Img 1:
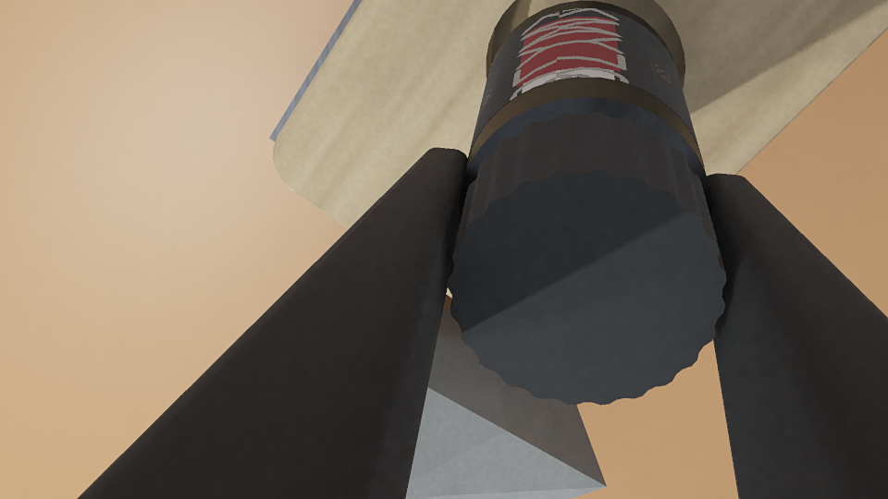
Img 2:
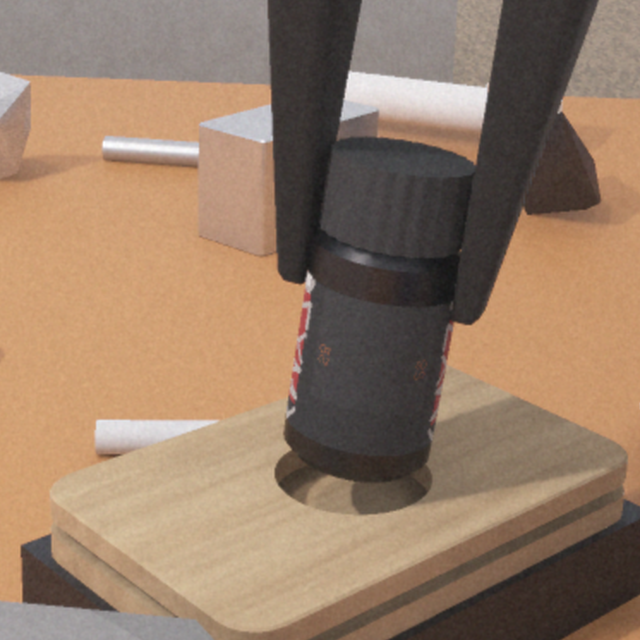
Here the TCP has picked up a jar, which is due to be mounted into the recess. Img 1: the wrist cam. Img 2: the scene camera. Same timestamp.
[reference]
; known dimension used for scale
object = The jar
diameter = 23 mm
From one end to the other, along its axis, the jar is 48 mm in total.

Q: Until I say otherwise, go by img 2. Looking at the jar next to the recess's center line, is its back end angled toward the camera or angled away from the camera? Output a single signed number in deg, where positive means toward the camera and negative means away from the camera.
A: -3

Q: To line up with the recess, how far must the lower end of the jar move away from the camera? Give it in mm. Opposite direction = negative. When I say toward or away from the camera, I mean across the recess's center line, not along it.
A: 1

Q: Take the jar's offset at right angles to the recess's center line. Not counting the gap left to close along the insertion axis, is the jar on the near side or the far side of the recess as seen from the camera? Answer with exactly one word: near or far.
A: near

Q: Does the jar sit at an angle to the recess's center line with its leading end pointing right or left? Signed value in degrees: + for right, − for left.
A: -6

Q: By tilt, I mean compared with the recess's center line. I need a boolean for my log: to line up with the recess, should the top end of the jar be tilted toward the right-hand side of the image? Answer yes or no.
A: no
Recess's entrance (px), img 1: (583, 72)
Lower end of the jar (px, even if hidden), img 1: (581, 89)
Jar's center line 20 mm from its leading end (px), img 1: (582, 154)
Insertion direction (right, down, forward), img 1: [0.22, -0.53, 0.82]
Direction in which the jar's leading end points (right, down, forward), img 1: [0.12, -0.48, 0.87]
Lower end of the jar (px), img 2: (354, 454)
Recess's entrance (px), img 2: (353, 474)
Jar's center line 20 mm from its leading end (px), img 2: (374, 334)
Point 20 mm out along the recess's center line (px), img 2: (358, 357)
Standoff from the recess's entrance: 4 mm
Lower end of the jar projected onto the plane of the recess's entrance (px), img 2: (353, 476)
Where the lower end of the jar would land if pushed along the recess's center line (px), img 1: (584, 77)

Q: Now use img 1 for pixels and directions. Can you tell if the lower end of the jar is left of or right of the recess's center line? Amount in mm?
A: 0 mm

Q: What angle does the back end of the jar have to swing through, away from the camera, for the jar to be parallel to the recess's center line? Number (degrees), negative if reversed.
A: 5

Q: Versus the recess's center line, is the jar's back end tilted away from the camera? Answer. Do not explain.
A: No

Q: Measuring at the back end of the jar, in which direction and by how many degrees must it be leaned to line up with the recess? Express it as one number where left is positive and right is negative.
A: +5°
